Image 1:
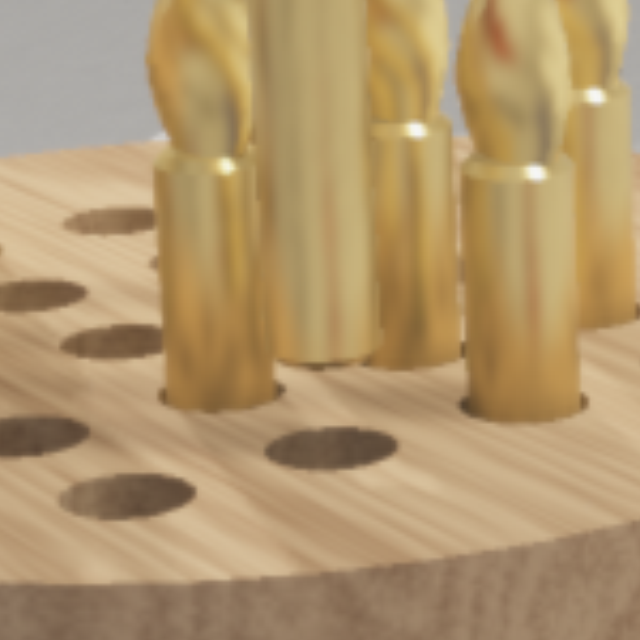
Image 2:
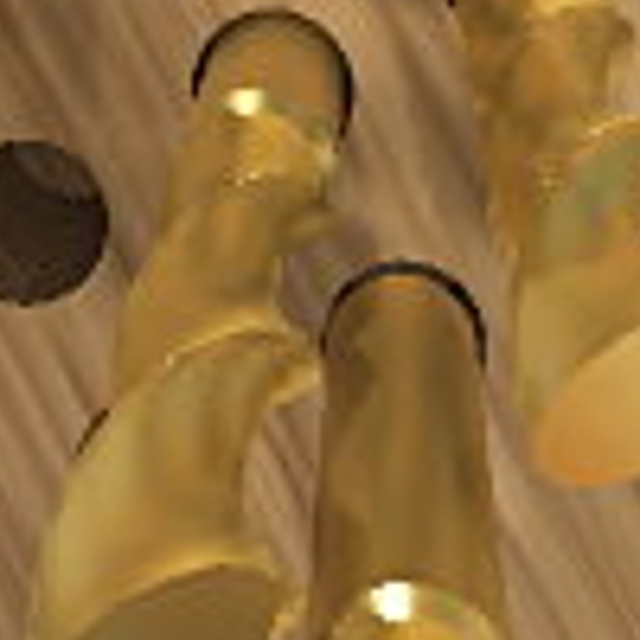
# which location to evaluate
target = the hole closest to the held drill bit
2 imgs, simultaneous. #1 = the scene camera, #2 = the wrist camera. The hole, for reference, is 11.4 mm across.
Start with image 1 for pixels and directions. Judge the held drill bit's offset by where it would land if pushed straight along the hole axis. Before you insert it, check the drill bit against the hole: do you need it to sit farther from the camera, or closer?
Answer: Closer
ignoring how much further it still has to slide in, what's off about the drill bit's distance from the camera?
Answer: it's too far
